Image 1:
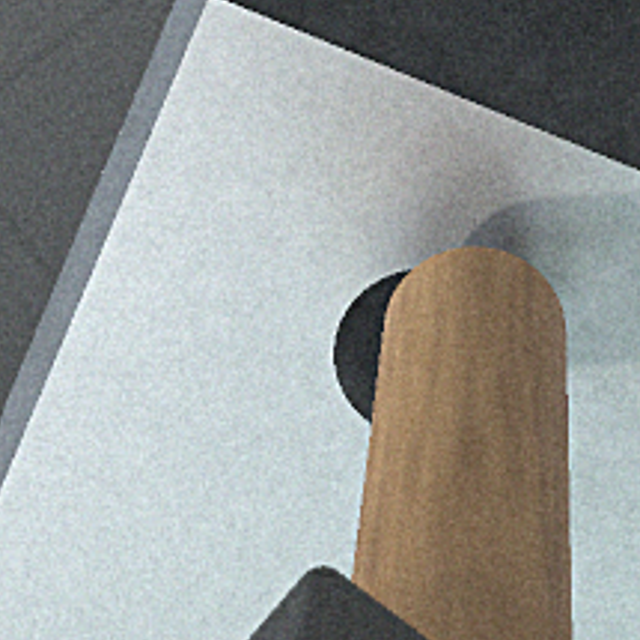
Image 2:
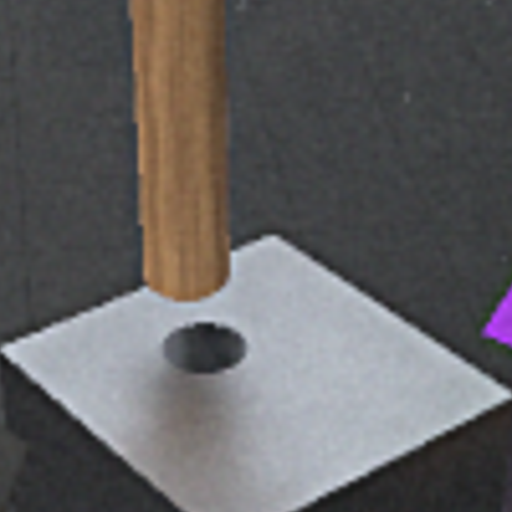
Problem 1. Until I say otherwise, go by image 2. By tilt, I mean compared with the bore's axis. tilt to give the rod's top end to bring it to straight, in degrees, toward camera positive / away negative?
-3°

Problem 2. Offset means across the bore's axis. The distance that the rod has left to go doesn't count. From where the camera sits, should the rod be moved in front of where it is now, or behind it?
in front

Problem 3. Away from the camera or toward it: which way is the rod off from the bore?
away

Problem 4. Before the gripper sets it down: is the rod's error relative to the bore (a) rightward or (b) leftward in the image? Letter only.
b
